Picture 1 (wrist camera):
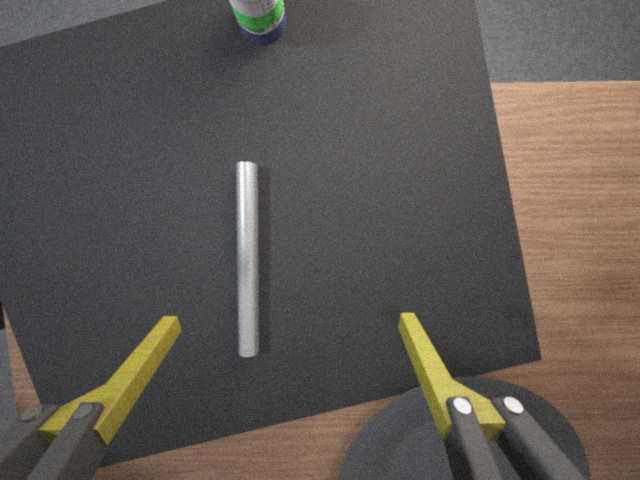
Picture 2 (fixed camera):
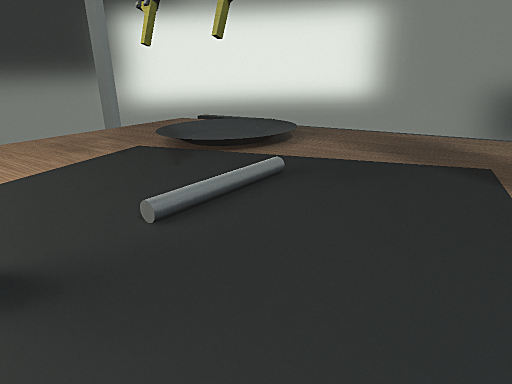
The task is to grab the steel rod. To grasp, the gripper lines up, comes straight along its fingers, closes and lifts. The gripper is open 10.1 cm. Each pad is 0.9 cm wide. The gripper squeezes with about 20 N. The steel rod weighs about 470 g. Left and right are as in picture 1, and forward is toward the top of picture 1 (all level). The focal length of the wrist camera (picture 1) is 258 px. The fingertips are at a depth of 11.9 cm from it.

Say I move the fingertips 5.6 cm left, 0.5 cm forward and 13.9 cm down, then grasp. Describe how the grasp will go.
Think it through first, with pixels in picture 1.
Open fingertips: (197, 261) and (299, 259)
Their height above the table: 1.2 cm
Way in: clear.
The fingers overlap it by 1.1 cm from their tips.
Width at the pads: 1.9 cm
Once gripped, the pads press on it about 5° from head-on.
Weight: about 470 g
Center of mass: (247, 261)
The pads can hold that.
Answer: It's held firmly, and lifts cleanly.

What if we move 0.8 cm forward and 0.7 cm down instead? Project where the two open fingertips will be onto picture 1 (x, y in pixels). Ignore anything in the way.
(185, 301) and (394, 298)

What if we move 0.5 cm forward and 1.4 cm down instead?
(193, 302) and (391, 299)

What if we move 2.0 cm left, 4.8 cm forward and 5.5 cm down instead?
(190, 217) and (345, 216)

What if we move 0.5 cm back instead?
(179, 333) and (399, 330)

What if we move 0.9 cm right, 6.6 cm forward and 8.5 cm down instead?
(246, 193) and (379, 192)

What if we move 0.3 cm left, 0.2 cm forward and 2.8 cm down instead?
(199, 300) and (378, 298)

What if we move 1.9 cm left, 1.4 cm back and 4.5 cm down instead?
(188, 316) and (347, 314)

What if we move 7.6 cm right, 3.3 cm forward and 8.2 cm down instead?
(334, 237) and (466, 235)
